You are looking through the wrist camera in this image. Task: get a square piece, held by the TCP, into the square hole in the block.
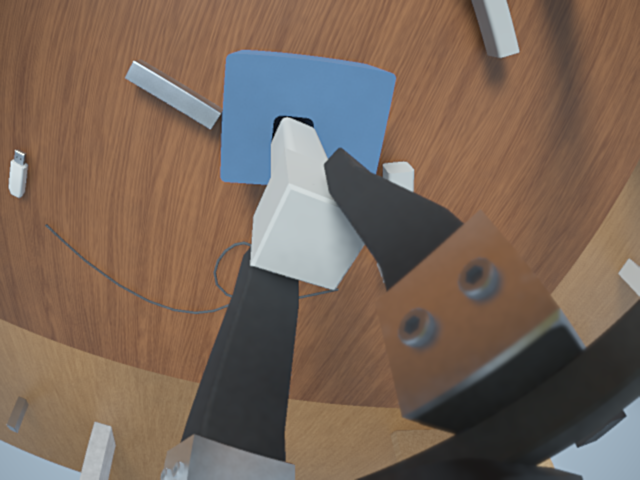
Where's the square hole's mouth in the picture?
(292, 135)
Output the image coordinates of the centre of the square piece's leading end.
(293, 139)
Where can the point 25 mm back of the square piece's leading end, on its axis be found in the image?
(296, 153)
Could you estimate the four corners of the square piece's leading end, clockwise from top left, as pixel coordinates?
(283, 115), (318, 130), (302, 161), (268, 148)
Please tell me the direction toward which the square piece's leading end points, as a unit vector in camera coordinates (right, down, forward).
[-0.11, -0.55, 0.83]
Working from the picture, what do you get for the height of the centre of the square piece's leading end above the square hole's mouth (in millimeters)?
5
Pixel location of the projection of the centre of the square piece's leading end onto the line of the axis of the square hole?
(292, 138)
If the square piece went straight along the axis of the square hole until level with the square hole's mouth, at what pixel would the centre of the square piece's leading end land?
(293, 136)
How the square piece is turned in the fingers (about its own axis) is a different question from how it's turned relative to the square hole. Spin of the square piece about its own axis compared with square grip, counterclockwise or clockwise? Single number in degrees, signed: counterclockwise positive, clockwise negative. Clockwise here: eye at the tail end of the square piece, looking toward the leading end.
+14.1
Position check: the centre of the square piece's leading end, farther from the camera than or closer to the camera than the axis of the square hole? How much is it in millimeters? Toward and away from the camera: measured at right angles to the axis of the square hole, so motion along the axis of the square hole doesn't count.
1 mm farther
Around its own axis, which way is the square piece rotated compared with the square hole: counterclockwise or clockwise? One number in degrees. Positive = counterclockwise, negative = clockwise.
-18.1
